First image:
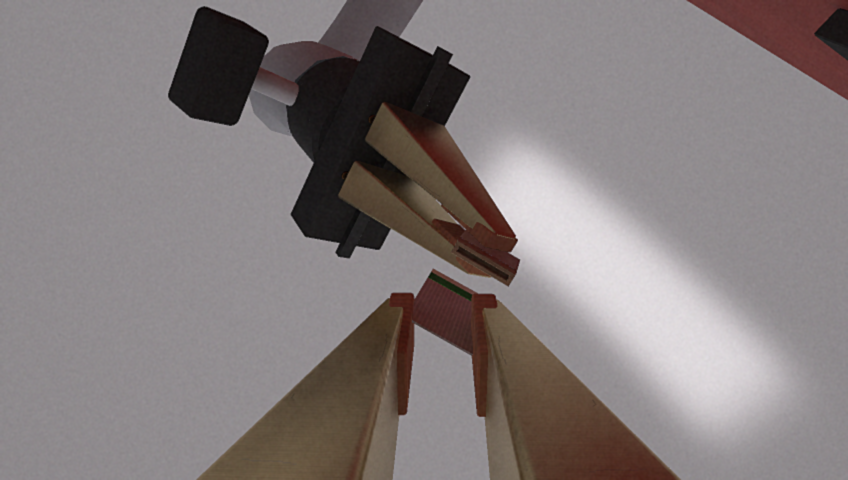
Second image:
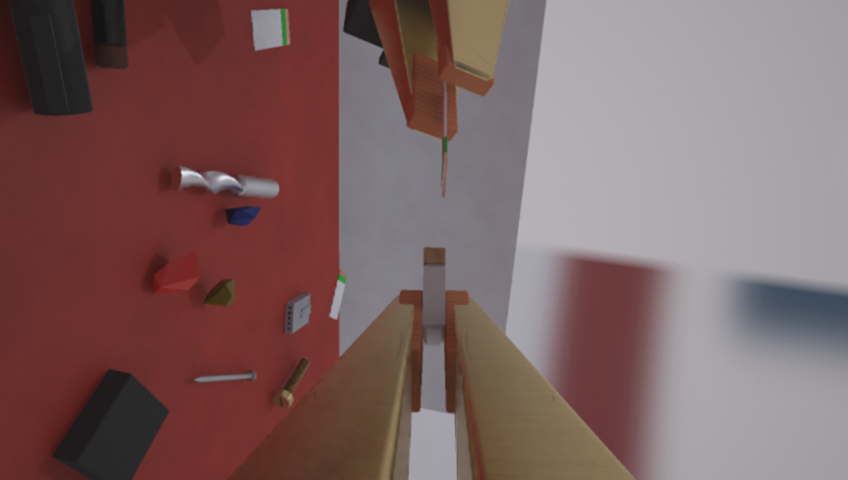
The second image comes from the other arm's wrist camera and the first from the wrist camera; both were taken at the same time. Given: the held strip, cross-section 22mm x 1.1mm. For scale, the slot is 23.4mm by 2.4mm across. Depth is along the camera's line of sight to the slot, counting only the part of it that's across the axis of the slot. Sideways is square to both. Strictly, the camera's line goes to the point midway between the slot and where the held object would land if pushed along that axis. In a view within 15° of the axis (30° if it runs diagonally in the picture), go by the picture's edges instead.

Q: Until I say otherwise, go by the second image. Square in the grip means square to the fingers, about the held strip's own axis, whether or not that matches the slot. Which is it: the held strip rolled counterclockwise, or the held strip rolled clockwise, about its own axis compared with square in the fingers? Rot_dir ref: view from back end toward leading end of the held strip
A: clockwise
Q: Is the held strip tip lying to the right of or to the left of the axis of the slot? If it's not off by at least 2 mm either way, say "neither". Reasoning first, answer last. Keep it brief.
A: Leading end at (444, 181), slot at (434, 261)
Gap along the axis ≈ 26.5 mm
Pushed straight in, it lands at (444, 257)
Its miss has a component of 9.9 px right
Scale that way ≈ 3.2 px/mm
Offset = 9.9 / 3.2 = 3.1 mm
So: right
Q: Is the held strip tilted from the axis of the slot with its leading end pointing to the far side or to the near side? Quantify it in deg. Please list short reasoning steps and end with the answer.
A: Leading end at (444, 181)
30 mm back along its center line: (444, 107)
If it were straight, that would be at (444, 104)
The difference has a component of 2.7 px to the far side
At about 1.69 px/mm, that's 2.7 / 1.69 = 1.6 mm
Its back end leans asin(1.6 / 30) = 3° that way, so its leading end points to the near side
So: 3 degrees to the near side
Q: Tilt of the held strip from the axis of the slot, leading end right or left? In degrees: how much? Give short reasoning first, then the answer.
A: Leading end at (444, 181)
30 mm back along its center line: (444, 107)
If it were straight, that would be at (444, 104)
The difference has a component of 0.4 px left
At about 2.86 px/mm, that's 0.4 / 2.86 = 0.1 mm
Its back end leans asin(0.1 / 30) = 0° that way
So: 0 degrees
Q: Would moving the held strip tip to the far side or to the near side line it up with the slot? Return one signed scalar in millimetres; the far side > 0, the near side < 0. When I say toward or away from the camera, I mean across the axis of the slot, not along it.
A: 3.9
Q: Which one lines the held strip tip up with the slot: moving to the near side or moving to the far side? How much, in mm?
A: 3.9 mm to the far side
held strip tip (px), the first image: (459, 284)
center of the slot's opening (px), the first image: (482, 263)
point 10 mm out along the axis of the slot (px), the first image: (479, 270)
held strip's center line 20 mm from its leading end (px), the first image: (450, 304)
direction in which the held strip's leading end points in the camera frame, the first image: [0.19, -0.23, 0.95]
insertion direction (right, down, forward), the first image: [0.24, -0.21, 0.95]
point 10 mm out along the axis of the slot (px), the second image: (434, 232)
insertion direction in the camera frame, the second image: [-0.02, 0.93, -0.38]
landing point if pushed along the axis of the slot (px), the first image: (470, 264)
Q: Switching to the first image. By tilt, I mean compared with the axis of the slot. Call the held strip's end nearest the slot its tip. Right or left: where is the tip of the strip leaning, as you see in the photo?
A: left
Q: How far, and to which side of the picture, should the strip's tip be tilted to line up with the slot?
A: 3° to the right
